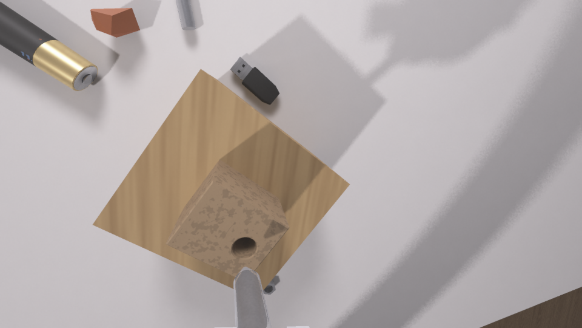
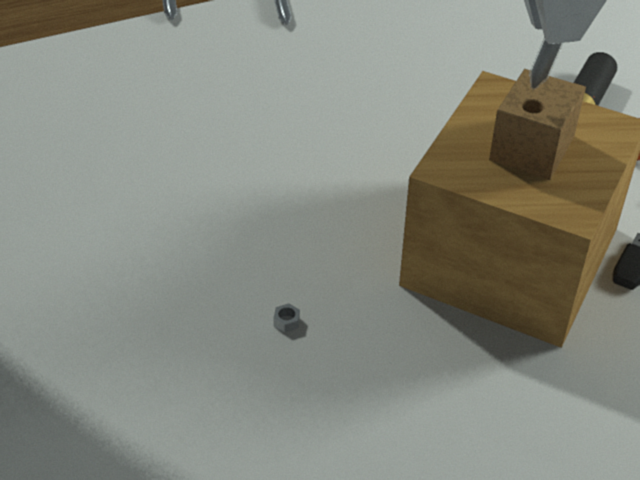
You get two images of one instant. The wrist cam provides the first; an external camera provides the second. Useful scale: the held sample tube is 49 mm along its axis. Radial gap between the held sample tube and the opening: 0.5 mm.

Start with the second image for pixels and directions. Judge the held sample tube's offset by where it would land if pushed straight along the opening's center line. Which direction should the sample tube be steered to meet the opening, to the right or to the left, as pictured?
It should be steered to the right.
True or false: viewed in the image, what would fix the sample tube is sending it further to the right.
True
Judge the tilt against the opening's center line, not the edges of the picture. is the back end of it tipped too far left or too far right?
right
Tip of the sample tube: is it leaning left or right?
Left.
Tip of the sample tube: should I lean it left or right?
Right.
